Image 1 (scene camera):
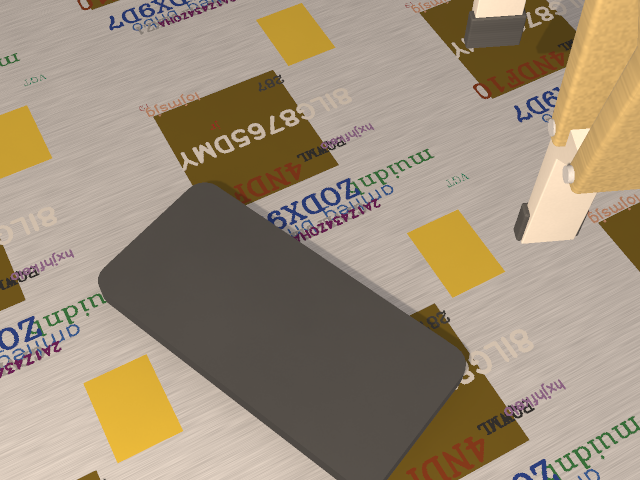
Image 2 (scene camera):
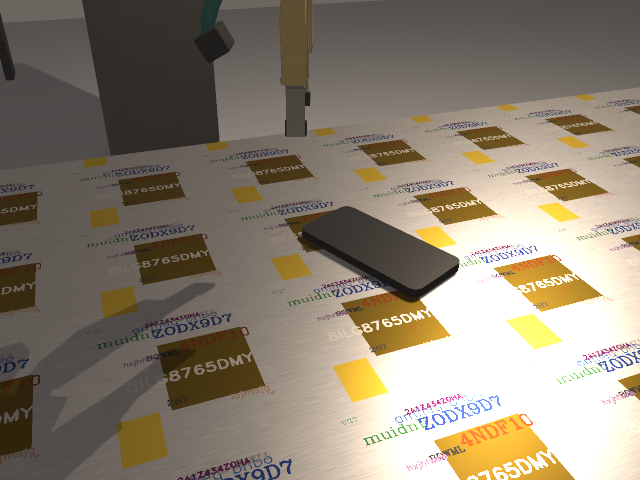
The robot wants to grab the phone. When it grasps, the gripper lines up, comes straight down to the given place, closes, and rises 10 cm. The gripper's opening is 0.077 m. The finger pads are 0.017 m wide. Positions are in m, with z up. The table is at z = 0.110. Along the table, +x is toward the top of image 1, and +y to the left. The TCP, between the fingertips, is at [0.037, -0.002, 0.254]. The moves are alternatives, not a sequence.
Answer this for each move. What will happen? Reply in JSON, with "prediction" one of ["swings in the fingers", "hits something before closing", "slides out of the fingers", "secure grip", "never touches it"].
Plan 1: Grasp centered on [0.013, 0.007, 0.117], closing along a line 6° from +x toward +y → {"prediction": "slides out of the fingers"}
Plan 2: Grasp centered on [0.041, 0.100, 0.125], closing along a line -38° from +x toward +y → {"prediction": "never touches it"}
